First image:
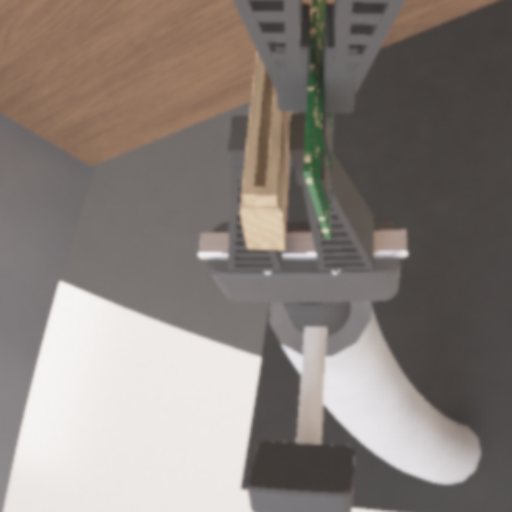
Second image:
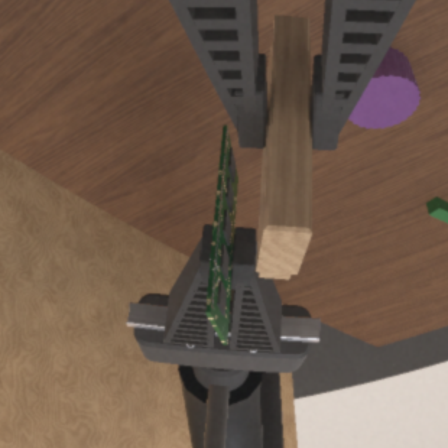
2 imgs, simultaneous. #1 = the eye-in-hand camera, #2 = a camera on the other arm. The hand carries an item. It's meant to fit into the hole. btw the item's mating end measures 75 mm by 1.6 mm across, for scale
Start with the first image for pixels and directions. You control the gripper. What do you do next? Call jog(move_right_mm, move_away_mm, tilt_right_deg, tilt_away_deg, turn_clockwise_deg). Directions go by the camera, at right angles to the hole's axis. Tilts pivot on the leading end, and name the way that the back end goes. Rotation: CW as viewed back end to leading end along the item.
jog(-19.8, 18.5, 9, 0, -1)
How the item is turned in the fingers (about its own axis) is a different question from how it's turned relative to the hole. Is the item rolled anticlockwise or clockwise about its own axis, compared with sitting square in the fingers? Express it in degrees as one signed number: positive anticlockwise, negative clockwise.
-1
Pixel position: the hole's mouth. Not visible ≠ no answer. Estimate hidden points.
(268, 84)
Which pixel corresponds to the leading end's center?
(330, 129)
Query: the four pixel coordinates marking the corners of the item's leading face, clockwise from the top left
(330, 44), (334, 44), (331, 233), (325, 234)
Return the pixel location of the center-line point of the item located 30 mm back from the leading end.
(316, 68)
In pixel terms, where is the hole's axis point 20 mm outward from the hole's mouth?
(266, 44)
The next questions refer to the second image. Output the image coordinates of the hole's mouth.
(278, 171)
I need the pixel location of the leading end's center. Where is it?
(216, 209)
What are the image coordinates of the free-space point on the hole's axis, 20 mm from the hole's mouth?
(272, 199)
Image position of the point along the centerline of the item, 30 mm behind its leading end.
(228, 247)
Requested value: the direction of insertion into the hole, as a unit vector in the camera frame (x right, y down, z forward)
[0.10, -0.61, -0.79]
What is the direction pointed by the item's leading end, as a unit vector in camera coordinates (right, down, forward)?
[-0.06, -0.62, -0.78]
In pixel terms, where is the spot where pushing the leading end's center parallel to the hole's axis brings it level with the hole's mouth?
(216, 209)
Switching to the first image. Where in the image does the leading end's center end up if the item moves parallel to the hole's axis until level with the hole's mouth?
(330, 130)
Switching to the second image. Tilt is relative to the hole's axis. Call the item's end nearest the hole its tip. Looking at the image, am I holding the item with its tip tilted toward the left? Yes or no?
Yes
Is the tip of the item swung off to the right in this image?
No.
